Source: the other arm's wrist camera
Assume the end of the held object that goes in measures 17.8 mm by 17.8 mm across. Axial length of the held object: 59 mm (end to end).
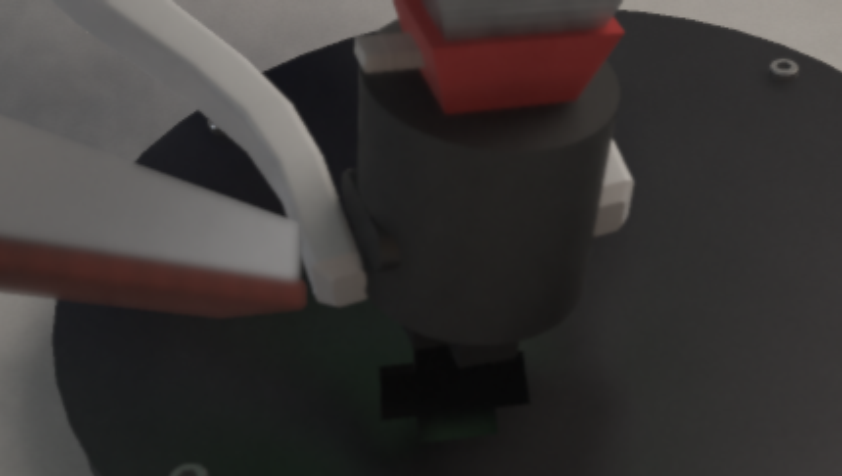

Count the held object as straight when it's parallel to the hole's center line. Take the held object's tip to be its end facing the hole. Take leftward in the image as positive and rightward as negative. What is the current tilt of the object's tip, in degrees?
10°
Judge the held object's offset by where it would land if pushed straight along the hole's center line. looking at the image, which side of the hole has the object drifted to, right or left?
right
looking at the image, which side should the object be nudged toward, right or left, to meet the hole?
left
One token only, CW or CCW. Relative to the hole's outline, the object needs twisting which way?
CW
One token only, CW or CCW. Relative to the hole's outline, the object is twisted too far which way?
CCW
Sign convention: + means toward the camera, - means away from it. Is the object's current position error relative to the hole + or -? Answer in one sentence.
The error is -.
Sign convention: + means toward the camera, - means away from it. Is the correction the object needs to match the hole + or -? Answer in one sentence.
The correction is +.
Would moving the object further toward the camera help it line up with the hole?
Yes
